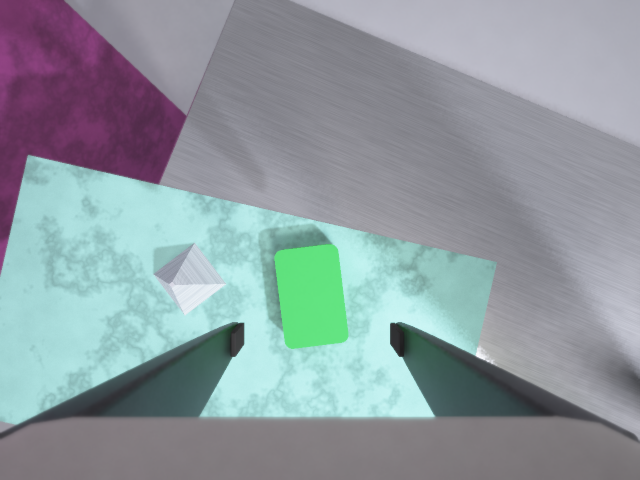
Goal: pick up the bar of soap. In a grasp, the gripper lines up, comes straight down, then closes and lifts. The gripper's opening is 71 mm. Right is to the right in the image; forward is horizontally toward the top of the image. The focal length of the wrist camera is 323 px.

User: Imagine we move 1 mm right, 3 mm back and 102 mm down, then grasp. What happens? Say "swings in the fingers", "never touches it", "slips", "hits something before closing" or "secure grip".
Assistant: secure grip
